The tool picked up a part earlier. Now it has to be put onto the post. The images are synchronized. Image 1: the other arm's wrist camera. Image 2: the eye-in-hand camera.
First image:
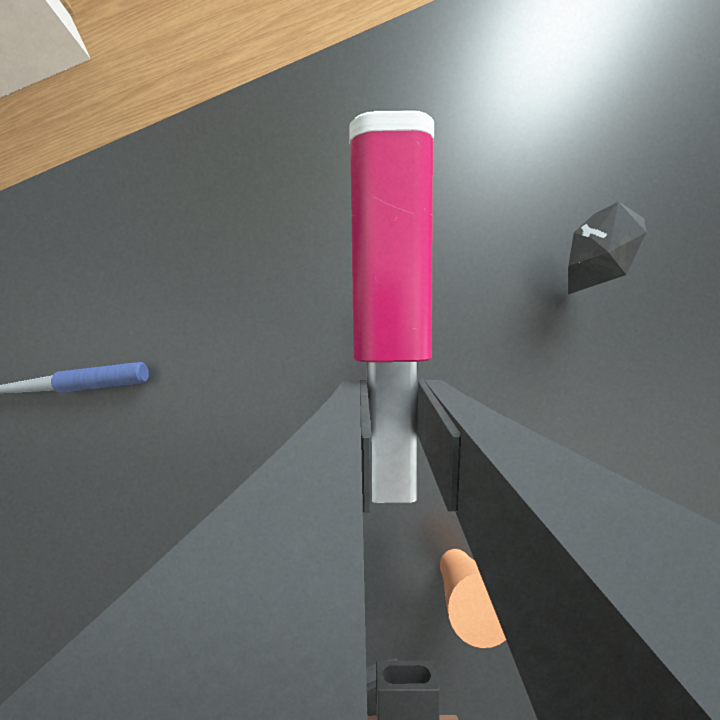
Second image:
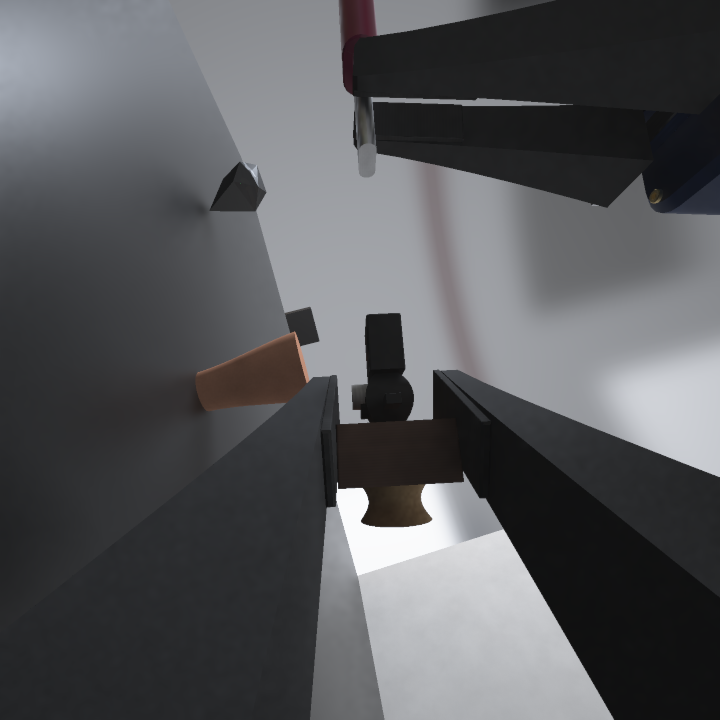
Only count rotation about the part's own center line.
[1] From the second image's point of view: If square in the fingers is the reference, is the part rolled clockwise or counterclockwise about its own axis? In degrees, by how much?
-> 0°
